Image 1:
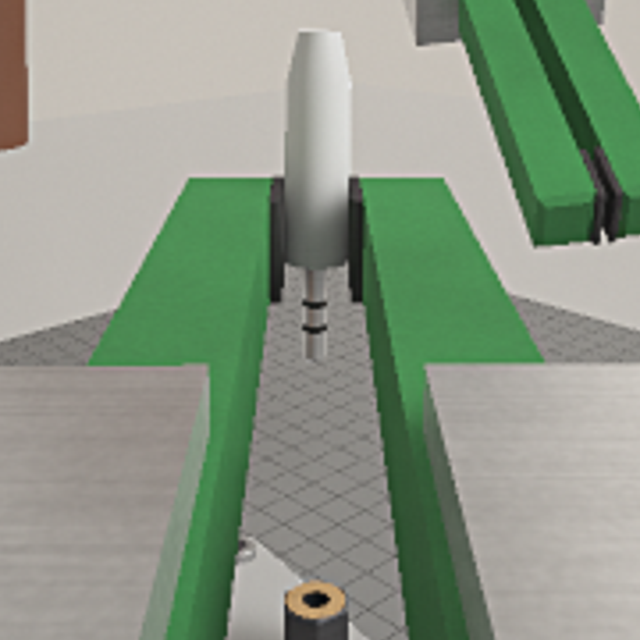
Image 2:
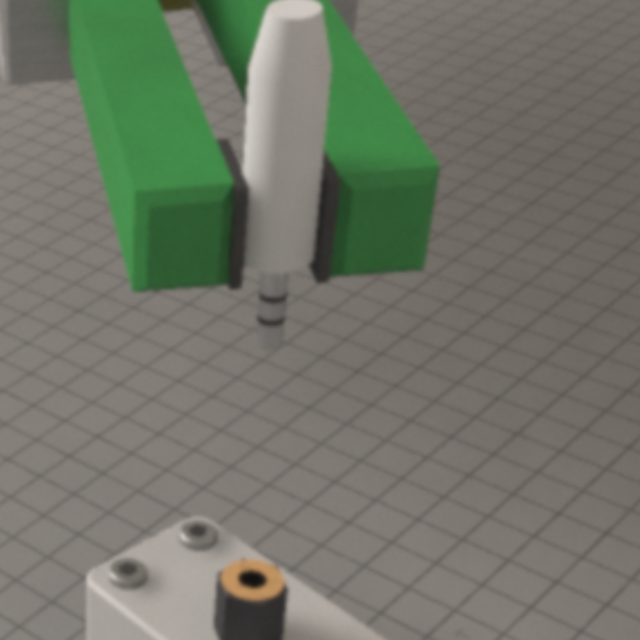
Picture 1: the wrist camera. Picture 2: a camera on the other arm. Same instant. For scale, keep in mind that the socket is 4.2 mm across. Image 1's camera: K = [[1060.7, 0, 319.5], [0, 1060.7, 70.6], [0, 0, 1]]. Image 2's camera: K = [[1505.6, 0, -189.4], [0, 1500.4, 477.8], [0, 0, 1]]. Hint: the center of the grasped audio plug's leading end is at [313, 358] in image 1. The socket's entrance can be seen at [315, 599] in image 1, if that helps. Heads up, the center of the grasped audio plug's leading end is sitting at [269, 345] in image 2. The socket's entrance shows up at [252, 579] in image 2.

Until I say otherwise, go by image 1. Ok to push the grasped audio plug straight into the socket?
Not yet. Tilt the grasped audio plug's top 2° towards the camera, pivoting on its leading end. Shift the grasped audio plug 3 mm away from the camera. Then slide it straight in.
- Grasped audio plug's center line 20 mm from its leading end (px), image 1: [316, 218]
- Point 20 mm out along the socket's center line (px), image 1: [315, 471]
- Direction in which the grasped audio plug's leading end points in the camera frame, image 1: [-0.02, 1.00, 0.08]
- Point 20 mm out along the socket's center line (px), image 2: [262, 470]
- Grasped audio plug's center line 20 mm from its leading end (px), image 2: [279, 212]
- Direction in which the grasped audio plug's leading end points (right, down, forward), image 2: [0.13, 0.77, 0.63]
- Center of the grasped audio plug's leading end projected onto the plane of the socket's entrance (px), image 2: [249, 565]
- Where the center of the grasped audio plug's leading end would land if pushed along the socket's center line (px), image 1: [314, 612]
